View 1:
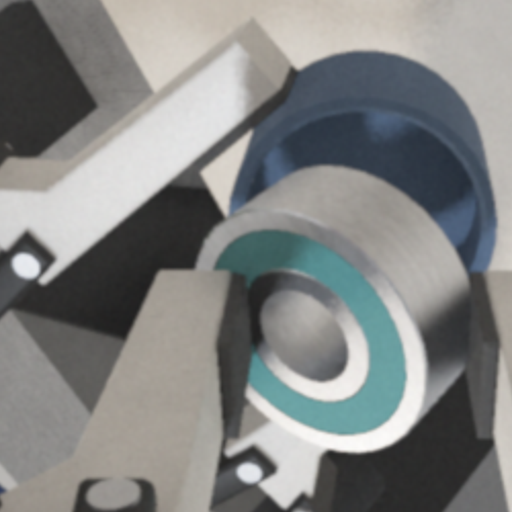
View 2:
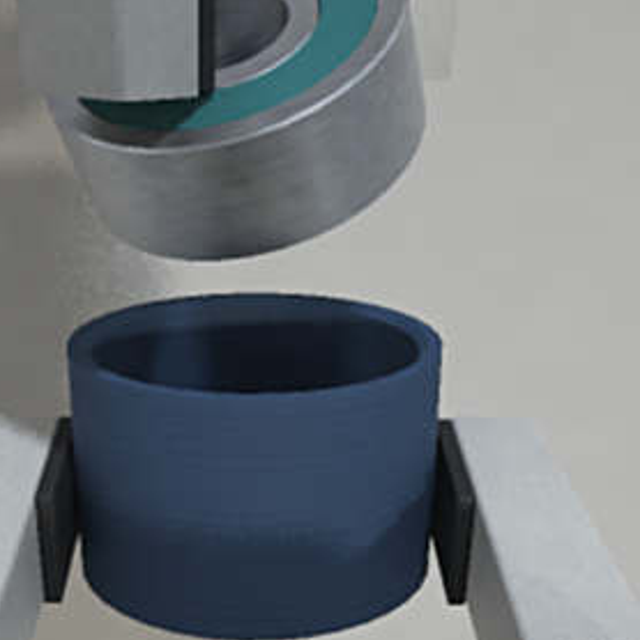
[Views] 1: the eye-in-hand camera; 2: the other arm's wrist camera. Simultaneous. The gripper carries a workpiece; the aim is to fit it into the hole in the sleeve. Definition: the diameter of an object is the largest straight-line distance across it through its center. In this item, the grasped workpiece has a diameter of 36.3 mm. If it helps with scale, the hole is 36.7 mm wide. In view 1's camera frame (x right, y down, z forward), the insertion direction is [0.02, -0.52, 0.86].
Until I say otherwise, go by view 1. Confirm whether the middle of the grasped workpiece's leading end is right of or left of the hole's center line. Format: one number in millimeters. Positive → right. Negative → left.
0

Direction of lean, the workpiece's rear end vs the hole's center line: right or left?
Left

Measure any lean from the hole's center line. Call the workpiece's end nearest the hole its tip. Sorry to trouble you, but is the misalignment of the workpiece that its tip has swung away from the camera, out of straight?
No

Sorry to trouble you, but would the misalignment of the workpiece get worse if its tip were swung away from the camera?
No

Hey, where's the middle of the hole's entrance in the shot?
(362, 230)

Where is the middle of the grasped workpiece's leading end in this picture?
(358, 289)

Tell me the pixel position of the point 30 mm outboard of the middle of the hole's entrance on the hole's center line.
(356, 320)

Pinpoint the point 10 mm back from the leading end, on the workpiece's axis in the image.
(317, 325)

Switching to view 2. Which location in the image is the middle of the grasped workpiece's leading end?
(252, 141)

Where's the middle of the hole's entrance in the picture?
(254, 338)

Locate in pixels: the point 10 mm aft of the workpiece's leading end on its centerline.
(228, 57)

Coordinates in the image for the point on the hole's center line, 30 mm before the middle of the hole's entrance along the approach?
(253, 52)

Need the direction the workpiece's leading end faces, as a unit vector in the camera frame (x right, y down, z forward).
[0.24, 0.59, 0.77]

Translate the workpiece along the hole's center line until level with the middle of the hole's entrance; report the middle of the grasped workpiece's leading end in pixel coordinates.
(253, 338)

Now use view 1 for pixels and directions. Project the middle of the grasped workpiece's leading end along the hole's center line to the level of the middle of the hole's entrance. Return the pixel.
(362, 229)
